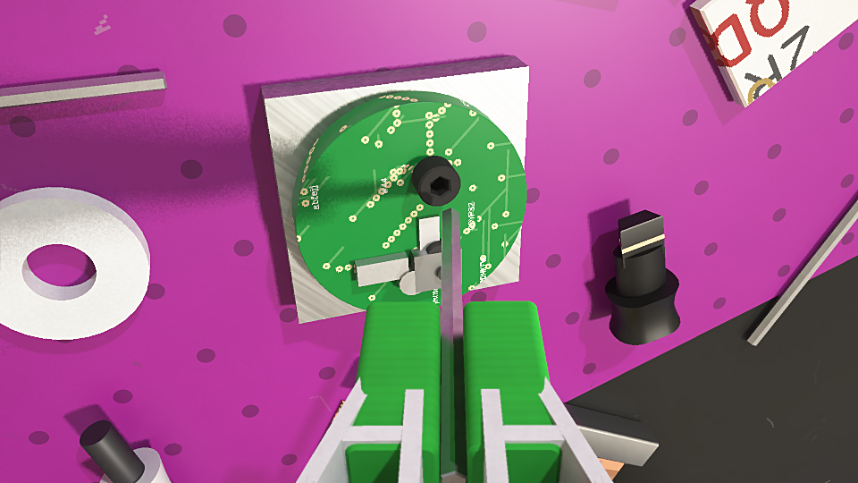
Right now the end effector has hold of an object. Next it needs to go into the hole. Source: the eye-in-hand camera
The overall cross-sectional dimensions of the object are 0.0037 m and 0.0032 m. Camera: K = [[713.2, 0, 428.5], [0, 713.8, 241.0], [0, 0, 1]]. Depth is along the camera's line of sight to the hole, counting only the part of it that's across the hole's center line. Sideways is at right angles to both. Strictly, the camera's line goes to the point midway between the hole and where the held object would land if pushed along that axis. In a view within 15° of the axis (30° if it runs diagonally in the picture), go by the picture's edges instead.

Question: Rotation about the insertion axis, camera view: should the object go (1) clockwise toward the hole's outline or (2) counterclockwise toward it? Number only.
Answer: 2
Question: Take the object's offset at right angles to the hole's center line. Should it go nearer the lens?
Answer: Yes
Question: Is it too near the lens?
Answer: No
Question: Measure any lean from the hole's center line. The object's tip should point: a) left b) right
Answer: a
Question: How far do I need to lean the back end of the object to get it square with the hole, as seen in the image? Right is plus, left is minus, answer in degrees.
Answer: 15°
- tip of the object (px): (450, 215)
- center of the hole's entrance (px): (440, 187)
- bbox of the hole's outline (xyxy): [431, 178, 449, 196]
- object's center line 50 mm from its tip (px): (452, 408)
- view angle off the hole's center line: 32 deg
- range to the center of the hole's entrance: 14.0 cm
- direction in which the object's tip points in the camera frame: [0.02, -0.53, 0.84]
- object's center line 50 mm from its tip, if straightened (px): (564, 394)
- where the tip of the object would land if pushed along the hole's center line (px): (440, 200)
